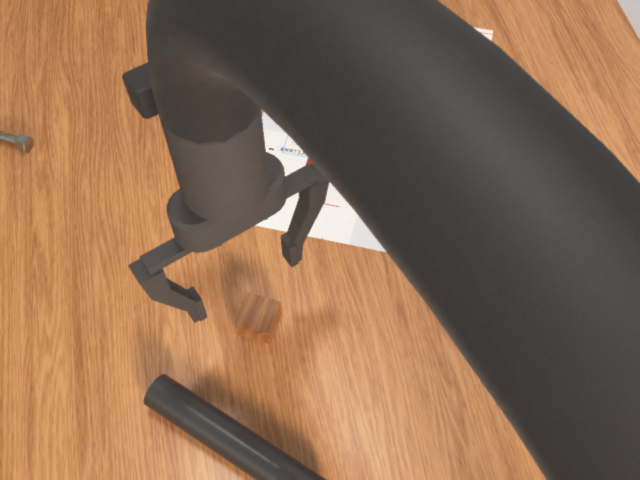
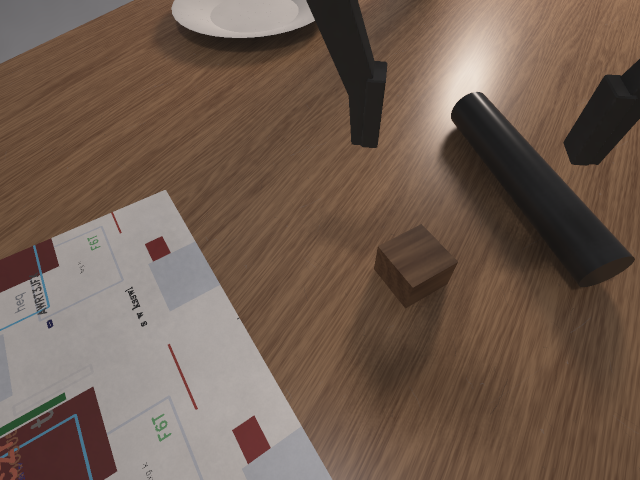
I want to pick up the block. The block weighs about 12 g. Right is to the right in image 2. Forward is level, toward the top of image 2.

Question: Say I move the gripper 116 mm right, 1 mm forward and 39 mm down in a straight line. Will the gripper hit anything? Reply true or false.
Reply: false
